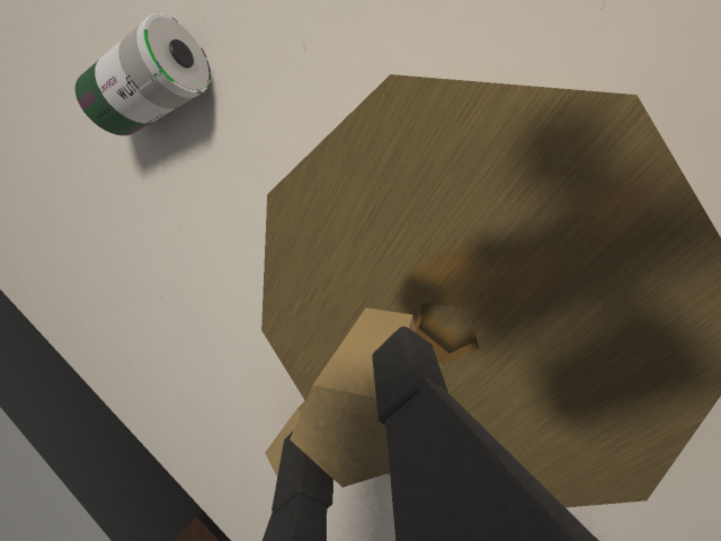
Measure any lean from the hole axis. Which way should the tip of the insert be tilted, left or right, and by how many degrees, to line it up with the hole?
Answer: Right, 12.6 degrees
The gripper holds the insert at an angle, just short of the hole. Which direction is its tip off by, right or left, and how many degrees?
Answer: Left, 12.6 degrees
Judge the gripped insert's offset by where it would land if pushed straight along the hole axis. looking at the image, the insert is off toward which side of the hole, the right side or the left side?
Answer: the left side
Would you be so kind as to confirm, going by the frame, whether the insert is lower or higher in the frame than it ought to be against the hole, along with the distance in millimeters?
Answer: Higher, 2.2 mm
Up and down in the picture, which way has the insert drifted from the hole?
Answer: Up
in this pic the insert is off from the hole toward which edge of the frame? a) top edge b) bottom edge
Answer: a
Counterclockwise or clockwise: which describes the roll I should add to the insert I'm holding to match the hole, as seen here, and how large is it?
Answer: Counterclockwise, 7.2°.
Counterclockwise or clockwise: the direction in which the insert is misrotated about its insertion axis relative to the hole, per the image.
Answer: clockwise
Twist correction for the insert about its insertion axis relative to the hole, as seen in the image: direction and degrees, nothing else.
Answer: counterclockwise 7.2°
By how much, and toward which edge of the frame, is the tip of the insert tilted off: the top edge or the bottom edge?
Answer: 3.5° toward the bottom edge
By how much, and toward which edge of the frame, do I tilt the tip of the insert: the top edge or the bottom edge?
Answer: 3.5° toward the top edge
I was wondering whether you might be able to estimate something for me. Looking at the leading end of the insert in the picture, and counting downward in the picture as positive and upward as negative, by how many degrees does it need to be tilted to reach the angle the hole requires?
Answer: -3.5°
